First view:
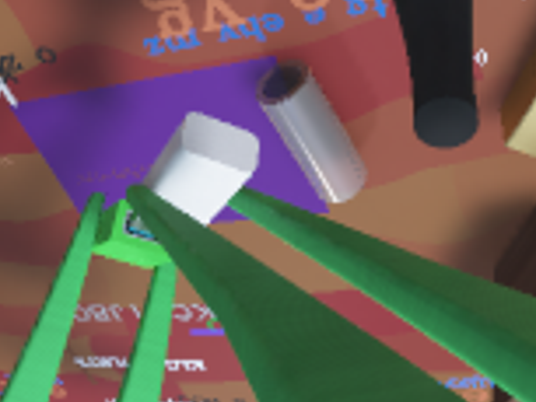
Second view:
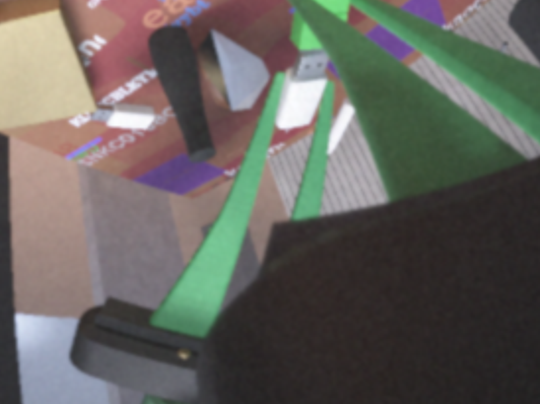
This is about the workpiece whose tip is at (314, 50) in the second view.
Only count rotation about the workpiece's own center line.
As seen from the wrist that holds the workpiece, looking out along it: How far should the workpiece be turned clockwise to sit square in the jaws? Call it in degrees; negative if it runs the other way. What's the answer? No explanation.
-24

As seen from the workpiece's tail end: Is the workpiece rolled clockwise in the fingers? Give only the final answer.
Yes

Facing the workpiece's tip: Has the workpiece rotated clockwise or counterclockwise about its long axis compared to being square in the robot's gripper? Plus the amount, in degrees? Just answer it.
24° counterclockwise

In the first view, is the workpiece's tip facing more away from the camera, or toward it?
Away

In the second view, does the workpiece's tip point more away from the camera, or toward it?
Toward

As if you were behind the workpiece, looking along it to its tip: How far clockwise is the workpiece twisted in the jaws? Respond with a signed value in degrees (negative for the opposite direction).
24
